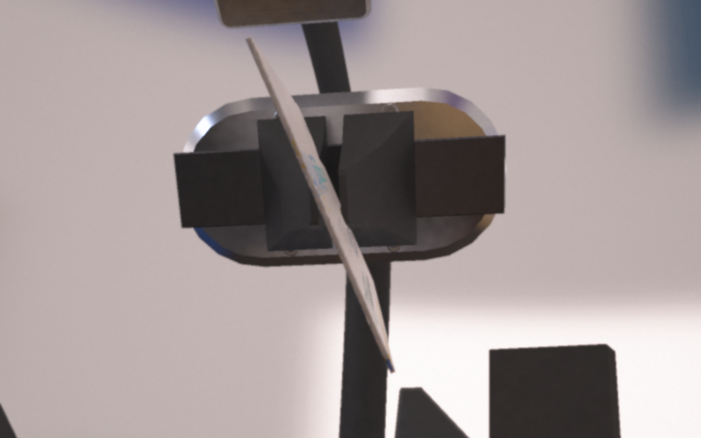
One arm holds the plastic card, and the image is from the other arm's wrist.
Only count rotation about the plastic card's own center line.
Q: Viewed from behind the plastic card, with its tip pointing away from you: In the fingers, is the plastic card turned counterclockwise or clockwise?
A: Clockwise
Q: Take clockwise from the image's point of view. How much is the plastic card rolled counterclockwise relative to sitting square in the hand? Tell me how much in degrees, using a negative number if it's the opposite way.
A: 20.5
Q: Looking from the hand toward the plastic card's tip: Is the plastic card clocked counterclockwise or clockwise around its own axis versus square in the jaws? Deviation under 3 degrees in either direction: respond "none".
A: Clockwise
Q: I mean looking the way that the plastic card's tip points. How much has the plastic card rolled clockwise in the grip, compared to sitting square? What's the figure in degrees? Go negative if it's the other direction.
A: 20.5
